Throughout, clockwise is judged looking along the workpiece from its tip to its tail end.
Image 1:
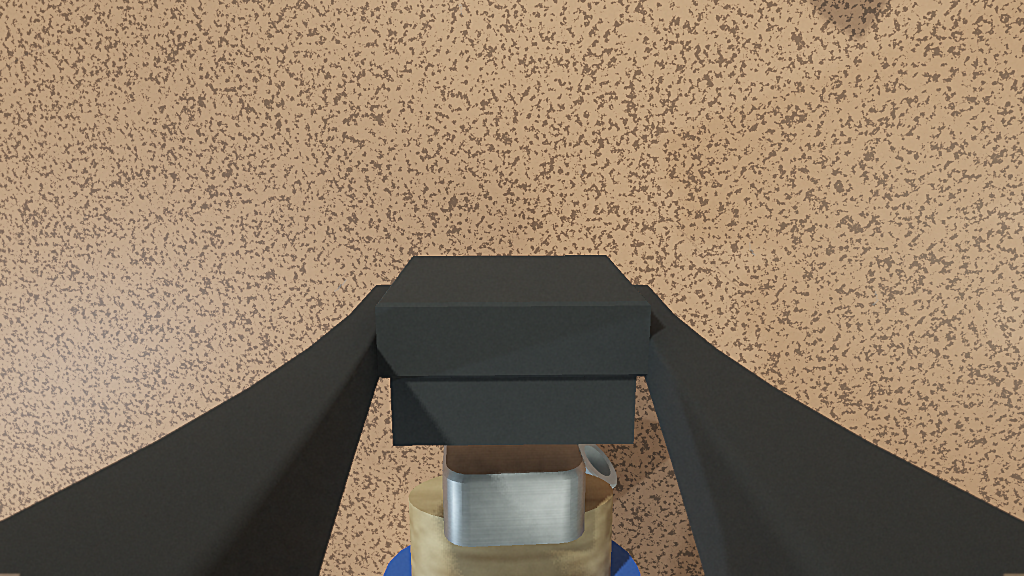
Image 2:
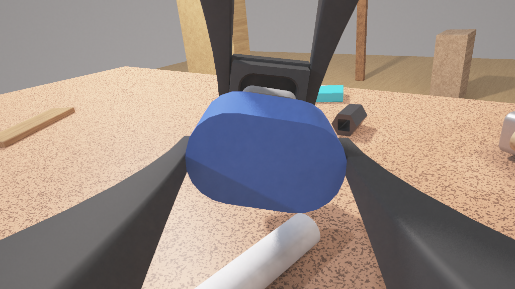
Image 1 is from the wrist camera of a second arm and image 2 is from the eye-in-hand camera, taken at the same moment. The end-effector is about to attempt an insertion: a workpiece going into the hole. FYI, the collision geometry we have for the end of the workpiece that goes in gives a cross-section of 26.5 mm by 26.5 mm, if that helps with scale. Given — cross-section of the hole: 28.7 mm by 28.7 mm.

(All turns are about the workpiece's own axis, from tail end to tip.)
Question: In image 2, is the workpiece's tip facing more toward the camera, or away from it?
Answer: away
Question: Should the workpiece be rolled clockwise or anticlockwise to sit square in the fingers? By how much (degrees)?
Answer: clockwise, 8 degrees
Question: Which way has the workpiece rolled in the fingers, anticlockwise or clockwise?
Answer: anticlockwise
